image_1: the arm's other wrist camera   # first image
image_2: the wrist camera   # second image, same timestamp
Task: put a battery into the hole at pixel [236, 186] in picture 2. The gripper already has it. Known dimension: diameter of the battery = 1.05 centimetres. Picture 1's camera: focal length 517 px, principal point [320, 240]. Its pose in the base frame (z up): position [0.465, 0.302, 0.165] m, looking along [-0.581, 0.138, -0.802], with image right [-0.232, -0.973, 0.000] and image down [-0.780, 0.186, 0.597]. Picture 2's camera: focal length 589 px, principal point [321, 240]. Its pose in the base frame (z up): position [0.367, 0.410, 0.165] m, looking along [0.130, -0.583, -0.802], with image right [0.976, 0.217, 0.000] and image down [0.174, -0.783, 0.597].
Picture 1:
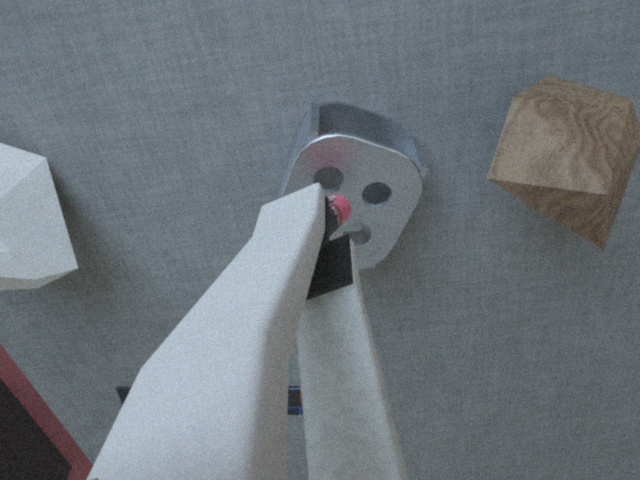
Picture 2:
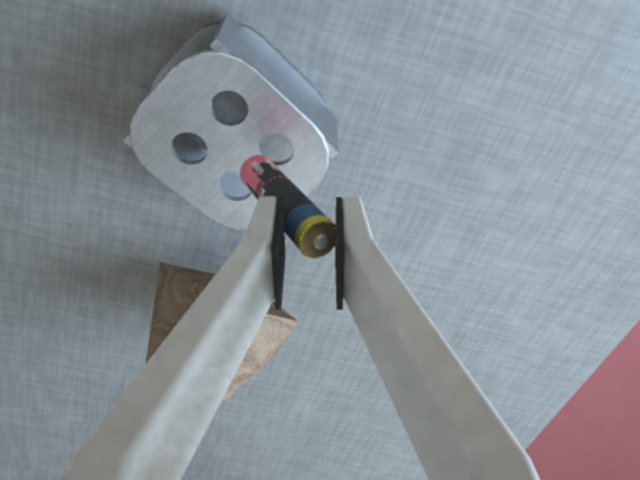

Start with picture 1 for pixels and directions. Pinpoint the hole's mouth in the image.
[376, 195]
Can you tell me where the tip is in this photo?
[336, 208]
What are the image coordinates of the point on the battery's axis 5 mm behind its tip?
[333, 211]
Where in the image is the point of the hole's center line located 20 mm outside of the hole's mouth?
[382, 225]
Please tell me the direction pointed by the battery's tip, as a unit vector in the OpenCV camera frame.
[0.27, -0.26, 0.93]
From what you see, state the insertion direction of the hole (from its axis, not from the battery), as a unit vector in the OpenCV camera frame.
[0.00, -0.60, 0.80]
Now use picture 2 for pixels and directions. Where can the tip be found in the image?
[256, 171]
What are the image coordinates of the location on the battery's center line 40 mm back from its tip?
[312, 232]
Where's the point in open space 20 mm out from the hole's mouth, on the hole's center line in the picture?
[228, 221]
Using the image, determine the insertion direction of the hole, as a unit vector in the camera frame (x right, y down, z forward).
[0.00, -0.60, 0.80]
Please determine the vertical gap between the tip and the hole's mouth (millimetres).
12 mm
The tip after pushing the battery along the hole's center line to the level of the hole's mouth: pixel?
[259, 151]
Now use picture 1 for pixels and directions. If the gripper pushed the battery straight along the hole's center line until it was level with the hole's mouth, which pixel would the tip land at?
[335, 190]
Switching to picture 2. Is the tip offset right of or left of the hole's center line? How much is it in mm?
Right, 5 mm
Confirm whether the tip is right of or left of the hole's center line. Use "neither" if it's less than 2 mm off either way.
Right
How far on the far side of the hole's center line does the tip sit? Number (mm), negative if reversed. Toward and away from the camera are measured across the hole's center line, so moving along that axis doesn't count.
-15
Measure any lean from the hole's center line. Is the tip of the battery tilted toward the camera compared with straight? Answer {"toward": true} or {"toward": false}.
{"toward": false}
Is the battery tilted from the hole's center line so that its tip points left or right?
Left
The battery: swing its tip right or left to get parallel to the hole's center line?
Right
